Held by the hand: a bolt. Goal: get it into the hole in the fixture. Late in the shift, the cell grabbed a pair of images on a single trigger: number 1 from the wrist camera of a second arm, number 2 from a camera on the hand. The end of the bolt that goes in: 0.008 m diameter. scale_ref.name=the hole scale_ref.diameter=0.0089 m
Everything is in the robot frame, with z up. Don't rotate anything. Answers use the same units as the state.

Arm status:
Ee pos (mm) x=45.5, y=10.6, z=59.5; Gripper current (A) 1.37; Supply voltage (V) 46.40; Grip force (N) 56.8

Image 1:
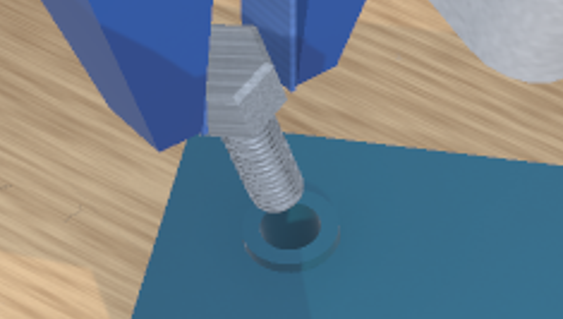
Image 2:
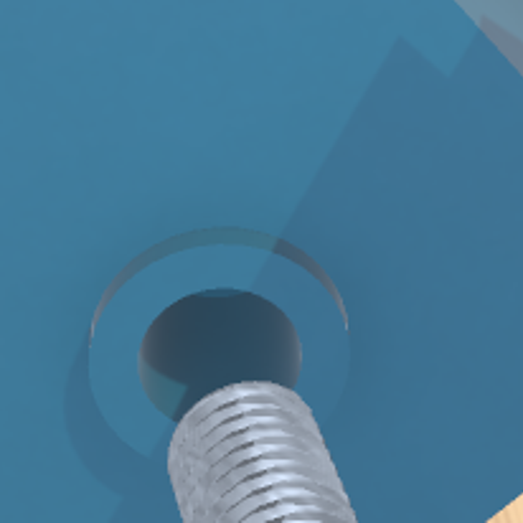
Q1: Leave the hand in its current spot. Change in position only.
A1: x=0.0, y=0.0, z=0.0

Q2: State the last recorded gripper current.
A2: 1.37 A
